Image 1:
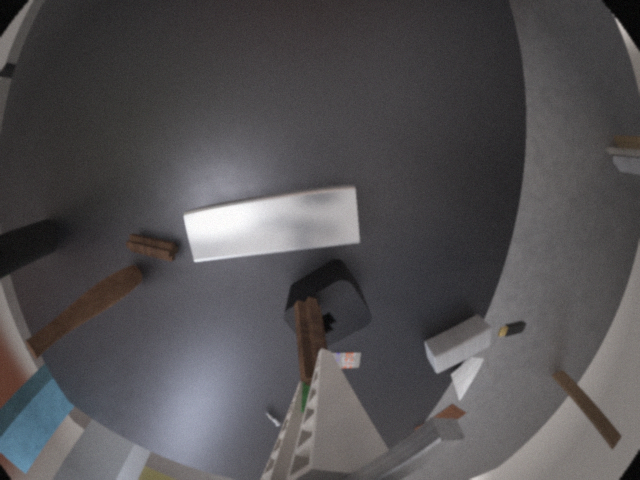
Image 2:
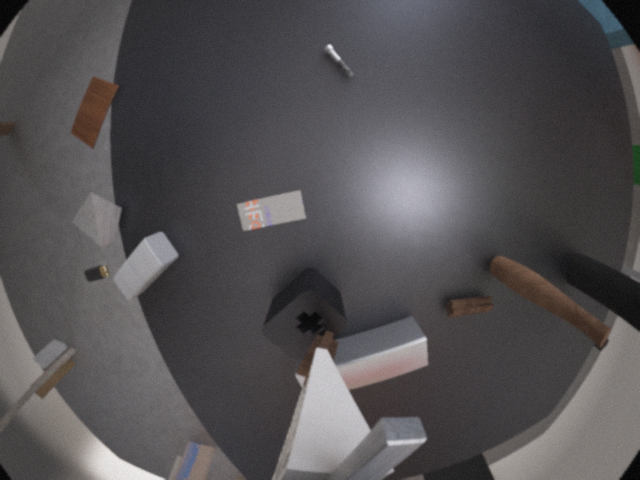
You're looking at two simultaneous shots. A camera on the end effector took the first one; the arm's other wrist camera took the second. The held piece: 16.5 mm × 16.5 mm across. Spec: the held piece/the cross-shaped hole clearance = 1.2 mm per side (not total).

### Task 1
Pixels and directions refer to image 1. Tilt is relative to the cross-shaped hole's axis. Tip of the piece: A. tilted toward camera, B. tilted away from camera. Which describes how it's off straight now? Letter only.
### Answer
A
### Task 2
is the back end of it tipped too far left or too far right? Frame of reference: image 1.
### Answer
right
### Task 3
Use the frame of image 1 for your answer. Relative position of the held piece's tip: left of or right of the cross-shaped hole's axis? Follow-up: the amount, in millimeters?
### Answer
Left, 9.7 mm
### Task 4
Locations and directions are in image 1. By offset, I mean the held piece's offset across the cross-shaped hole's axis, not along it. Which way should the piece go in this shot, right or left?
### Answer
It should go right.
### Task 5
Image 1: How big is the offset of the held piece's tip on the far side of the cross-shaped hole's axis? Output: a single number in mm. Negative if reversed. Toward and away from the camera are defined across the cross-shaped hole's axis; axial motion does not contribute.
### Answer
-16.2
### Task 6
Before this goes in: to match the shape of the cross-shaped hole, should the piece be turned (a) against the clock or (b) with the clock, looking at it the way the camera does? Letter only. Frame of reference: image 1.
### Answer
b
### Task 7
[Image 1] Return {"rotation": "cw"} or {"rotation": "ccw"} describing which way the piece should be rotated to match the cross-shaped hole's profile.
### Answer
{"rotation": "cw"}
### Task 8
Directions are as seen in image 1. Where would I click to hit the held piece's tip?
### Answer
(307, 305)
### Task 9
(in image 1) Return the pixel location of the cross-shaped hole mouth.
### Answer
(321, 323)
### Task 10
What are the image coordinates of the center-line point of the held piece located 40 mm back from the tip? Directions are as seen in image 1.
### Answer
(314, 359)
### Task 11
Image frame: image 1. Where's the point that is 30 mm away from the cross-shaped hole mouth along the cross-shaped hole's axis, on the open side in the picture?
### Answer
(322, 350)
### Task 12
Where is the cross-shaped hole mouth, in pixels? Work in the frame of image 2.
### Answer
(309, 323)
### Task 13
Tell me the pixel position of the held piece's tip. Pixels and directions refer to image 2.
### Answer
(326, 341)
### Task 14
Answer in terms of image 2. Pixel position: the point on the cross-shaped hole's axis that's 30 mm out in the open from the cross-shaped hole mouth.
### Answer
(308, 351)
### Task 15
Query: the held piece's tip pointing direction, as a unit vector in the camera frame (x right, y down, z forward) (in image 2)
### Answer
[0.18, 0.04, 0.98]
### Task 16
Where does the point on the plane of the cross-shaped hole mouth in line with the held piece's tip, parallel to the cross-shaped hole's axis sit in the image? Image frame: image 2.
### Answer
(326, 339)
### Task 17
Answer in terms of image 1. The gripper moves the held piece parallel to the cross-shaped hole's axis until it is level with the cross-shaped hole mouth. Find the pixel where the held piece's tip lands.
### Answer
(307, 303)
